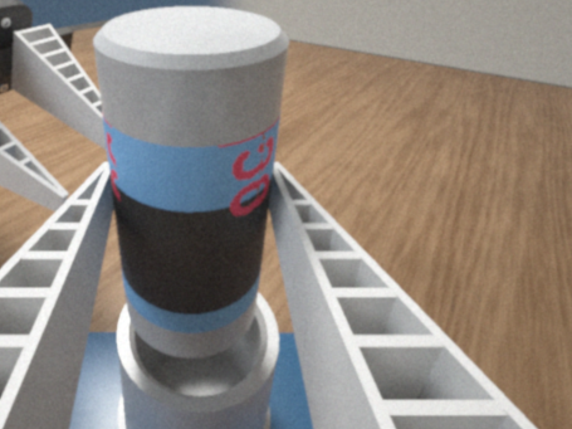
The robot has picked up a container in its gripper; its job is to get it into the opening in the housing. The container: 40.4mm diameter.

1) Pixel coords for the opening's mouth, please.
x=198, y=325

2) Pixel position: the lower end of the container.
x=191, y=297

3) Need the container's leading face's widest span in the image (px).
116

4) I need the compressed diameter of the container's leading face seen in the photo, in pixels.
101

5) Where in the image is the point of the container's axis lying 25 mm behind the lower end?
x=191, y=239

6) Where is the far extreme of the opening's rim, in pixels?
x=199, y=276

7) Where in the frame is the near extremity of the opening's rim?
x=196, y=391

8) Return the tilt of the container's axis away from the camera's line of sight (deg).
37

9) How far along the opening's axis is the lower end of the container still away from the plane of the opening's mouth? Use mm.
14.1 mm

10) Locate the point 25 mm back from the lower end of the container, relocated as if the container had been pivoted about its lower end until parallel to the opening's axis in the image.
x=193, y=234

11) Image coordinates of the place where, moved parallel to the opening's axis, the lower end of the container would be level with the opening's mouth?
x=190, y=328

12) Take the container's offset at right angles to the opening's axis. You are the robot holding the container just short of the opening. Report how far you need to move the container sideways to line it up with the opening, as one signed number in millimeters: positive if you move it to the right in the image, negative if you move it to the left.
+2.5 mm

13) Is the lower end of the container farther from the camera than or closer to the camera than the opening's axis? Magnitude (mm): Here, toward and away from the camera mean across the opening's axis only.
1.1 mm closer

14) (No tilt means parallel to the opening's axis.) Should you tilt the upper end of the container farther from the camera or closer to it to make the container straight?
farther

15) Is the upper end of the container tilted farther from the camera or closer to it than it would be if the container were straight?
closer

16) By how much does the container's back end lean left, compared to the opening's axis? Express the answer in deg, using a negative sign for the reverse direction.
1
